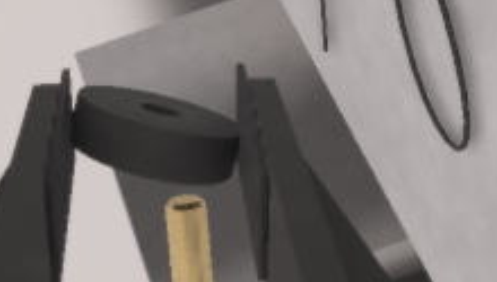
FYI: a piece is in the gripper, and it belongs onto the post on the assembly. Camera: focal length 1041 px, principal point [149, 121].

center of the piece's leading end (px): [149, 158]
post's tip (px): [184, 199]
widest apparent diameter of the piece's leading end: 168 px
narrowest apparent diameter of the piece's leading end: 40 px
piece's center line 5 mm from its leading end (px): [155, 132]
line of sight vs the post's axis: 73.5°
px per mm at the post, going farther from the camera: 1.5
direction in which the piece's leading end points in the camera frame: [-0.24, 0.95, 0.20]
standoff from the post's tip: 8.9 mm
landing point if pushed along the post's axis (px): [153, 203]
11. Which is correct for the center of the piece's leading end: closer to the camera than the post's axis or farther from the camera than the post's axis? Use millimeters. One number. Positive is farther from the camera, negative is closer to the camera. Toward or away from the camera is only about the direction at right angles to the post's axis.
-0.4
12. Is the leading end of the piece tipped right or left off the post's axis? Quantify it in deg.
left, 19.4°
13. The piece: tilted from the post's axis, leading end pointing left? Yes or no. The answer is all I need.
yes
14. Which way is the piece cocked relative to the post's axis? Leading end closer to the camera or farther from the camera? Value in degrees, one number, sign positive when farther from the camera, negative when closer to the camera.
0.2
